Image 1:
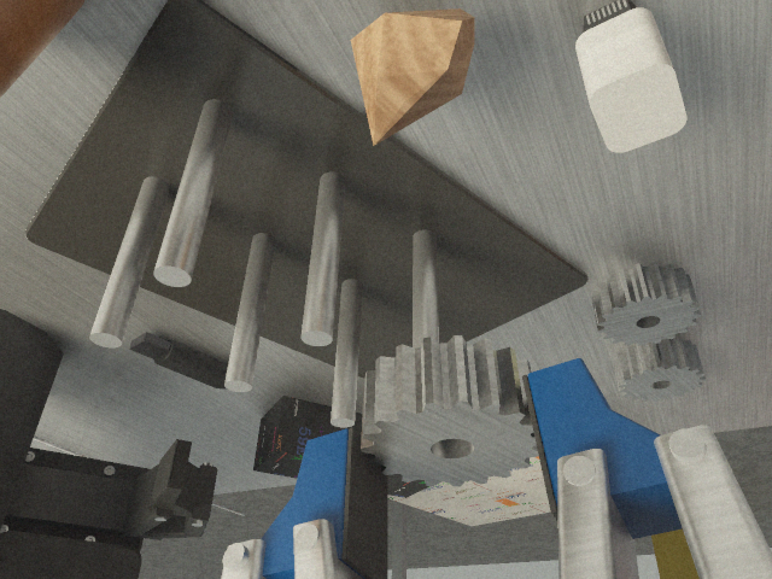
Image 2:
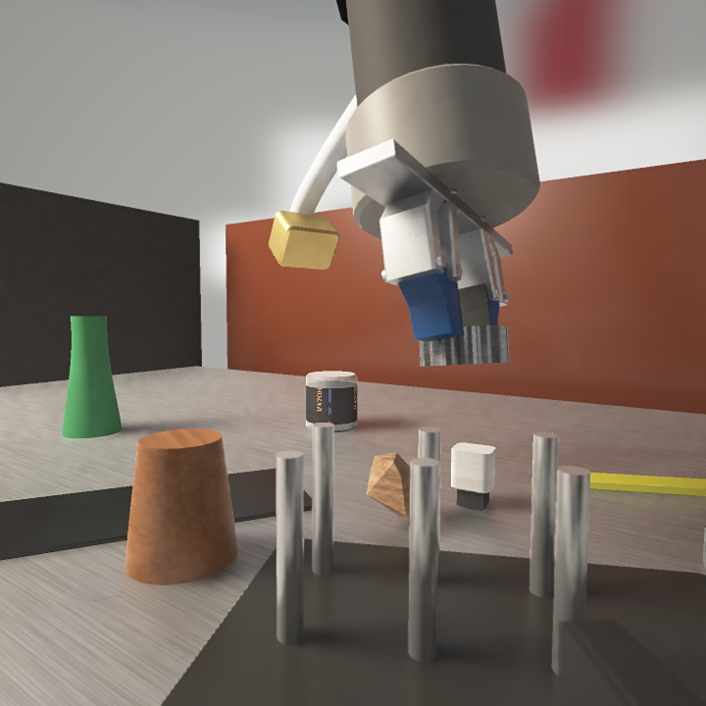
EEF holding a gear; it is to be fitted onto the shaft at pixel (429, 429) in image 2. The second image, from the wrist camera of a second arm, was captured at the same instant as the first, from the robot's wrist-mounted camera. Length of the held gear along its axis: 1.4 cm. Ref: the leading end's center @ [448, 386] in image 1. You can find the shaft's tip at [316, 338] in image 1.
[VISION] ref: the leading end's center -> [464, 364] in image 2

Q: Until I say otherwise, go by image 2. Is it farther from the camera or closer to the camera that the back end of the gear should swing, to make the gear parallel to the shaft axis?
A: closer

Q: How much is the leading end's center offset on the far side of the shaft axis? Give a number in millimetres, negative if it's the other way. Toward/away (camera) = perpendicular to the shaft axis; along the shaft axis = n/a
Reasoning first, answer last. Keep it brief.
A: Image 2: leading end at [464, 364], shaft at [429, 429]
Image 1: leading end at [448, 386], shaft at [316, 338]
Let g be the gap along the axis, d the offset away from image 2's camera, and s the offset to the right in image 2
s ≈ 12.1 mm
In image 2 it looks 26.2 mm out along the axis: 0.97 g + 0.23 d - 0.01 s = 26.2
In image 1 it looks 7.1 mm out along the axis: 0.87 g - 0.41 d + 0.27 s = 7.1
Solving: g = 19.5 mm, d = 32.1 mm
=> 32.1

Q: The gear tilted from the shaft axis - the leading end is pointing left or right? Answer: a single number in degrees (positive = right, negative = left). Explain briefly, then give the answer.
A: Leading end at [464, 364]
10 mm back along its center line: [462, 339]
If it were straight, that would be at [464, 339]
The difference has a component of 1.7 px left
At about 2.57 px/mm, that's 1.7 / 2.57 = 0.7 mm
Its back end leans asin(0.7 / 10) = 4° that way, so its leading end points right
=> 4
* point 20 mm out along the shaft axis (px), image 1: [308, 415]
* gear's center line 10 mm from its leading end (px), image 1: [451, 430]
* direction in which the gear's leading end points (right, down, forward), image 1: [0.01, -0.75, 0.66]
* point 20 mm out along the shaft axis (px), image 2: [430, 371]
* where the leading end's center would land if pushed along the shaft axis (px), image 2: [463, 412]
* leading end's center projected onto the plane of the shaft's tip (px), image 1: [445, 306]

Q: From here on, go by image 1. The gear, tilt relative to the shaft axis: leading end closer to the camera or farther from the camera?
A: farther

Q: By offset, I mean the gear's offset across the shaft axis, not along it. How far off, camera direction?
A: 16.8 mm too close to the camera.

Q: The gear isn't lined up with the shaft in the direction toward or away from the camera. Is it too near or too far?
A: Too near
